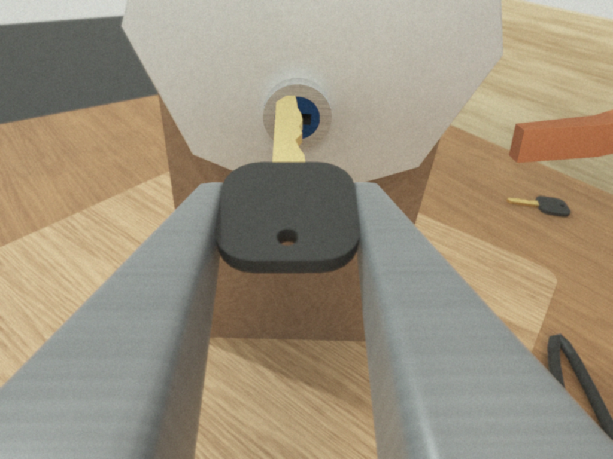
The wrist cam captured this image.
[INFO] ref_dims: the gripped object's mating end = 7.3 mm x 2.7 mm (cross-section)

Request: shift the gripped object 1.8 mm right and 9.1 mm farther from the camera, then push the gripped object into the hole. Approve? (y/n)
No. Swing the gripped object's tail end 10° closer to the camera, pivoting on its tip. Roll it 4° clockwise, as seen from its tail end. Then make that move, and push it straight in.
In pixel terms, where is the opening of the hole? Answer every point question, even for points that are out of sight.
(297, 118)
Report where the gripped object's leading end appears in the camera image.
(290, 100)
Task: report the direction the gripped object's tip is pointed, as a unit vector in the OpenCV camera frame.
[-0.01, -0.74, 0.67]
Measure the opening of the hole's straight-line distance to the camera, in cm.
12.8 cm
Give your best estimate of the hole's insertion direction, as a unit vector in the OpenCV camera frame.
[-0.03, -0.62, 0.79]
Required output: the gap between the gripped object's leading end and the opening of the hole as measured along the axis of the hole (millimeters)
9.4 mm
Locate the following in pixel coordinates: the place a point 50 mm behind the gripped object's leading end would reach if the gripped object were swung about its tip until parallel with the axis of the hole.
(290, 210)
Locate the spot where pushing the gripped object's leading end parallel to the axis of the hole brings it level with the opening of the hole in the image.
(291, 87)
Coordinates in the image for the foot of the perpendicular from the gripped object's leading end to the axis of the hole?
(297, 132)
